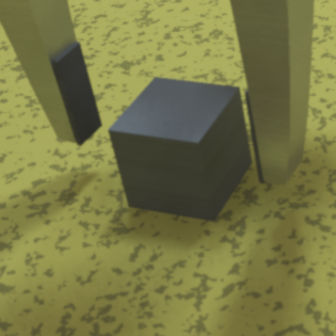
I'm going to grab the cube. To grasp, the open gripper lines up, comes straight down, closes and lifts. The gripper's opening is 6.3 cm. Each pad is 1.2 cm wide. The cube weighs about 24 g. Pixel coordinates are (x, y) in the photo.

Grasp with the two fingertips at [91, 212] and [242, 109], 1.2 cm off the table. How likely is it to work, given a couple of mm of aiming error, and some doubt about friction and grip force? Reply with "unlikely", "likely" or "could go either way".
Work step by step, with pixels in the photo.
Way in: clear.
The fingers overlap it by 1.8 cm from their tips.
Width at the pads: 3.5 cm
Once gripped, the pads press on it about 10° from head-on.
Weight: about 24 g
Center of mass: [183, 147], 0.3 cm horizontally from the middle of where it's gripped
The pads can hold that.
Answer: likely
